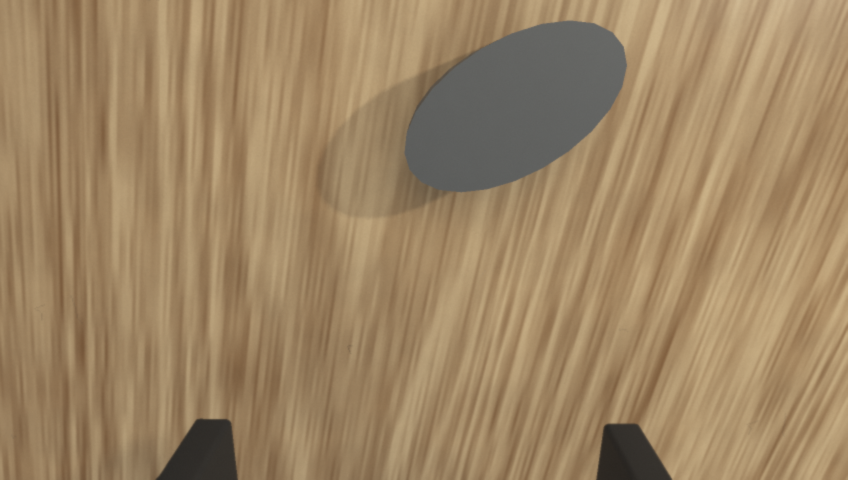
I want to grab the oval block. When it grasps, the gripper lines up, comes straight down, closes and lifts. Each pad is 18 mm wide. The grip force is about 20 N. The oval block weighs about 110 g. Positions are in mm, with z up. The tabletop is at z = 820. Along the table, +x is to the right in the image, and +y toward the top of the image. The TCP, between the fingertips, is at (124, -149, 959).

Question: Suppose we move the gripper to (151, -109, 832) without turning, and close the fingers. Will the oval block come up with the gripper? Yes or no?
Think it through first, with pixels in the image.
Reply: Open fingertips: (391, 168) and (574, 171)
Their height above the table: 12 mm
Way in: clear.
The fingers overlap it by 25 mm from their tips.
They meet a corner or a slope.
That's too steep for friction to hold.
Answer: No
